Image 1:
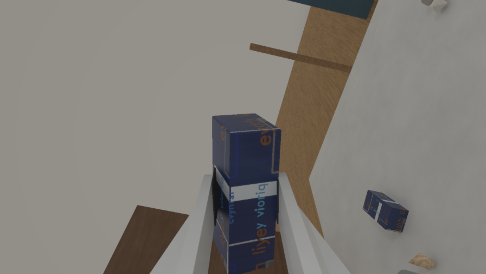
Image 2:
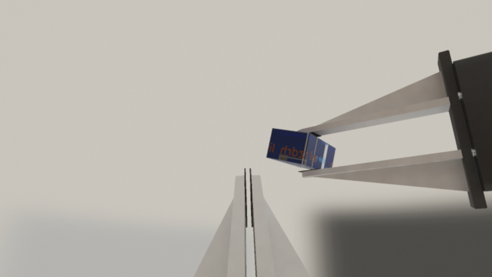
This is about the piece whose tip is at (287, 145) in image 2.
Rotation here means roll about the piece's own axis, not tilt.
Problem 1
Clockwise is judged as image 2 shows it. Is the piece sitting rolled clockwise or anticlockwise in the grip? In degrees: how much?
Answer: 19 deg clockwise

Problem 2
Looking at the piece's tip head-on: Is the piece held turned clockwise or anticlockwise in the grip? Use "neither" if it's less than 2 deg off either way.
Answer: clockwise
